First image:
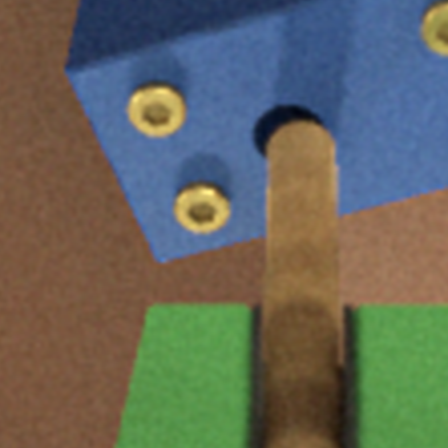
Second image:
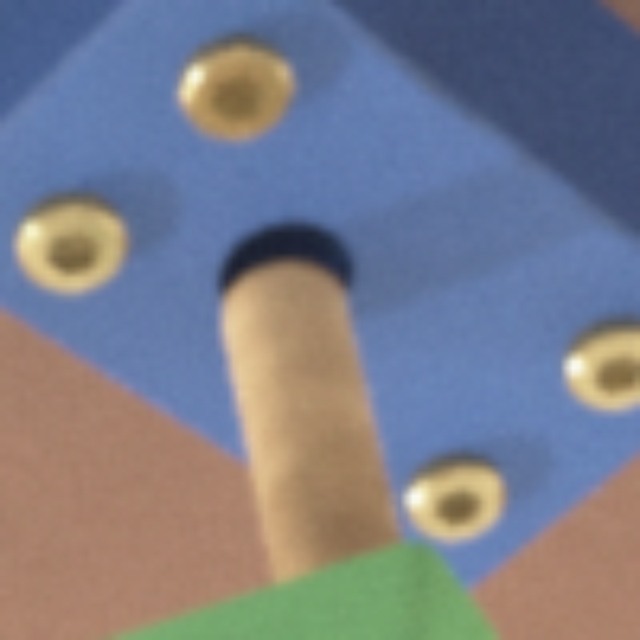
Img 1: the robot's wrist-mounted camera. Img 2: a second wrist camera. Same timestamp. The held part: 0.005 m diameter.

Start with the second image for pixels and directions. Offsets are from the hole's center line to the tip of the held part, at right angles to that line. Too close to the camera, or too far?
Too far.
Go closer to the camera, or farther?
Closer.
